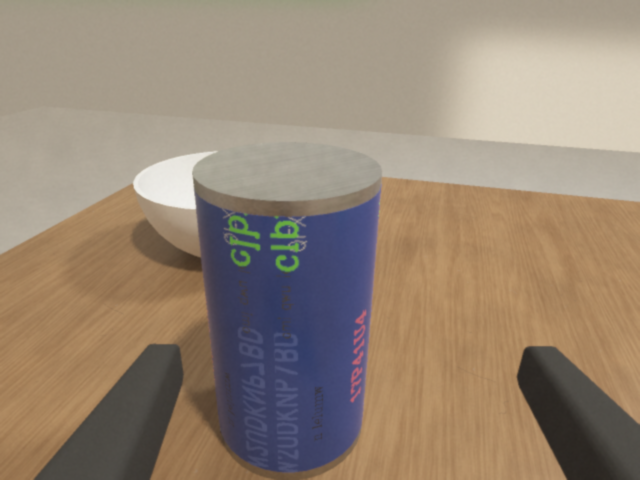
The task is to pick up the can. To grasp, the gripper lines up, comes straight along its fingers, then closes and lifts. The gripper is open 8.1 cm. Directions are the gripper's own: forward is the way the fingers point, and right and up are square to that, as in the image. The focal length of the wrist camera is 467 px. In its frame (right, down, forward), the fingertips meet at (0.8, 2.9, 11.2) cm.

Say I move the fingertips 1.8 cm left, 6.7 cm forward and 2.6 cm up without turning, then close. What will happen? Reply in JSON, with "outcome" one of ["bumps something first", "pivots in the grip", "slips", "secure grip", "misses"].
{"outcome": "secure grip"}

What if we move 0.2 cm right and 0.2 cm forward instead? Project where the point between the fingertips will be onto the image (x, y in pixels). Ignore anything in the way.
(358, 356)

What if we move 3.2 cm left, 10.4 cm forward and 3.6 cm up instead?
(259, 117)

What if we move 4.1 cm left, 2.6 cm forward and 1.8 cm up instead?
(197, 244)

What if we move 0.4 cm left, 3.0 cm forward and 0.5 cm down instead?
(329, 305)

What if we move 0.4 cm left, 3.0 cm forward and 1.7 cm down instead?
(328, 339)

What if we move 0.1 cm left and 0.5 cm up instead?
(348, 345)

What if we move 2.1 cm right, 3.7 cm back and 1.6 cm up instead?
(512, 450)
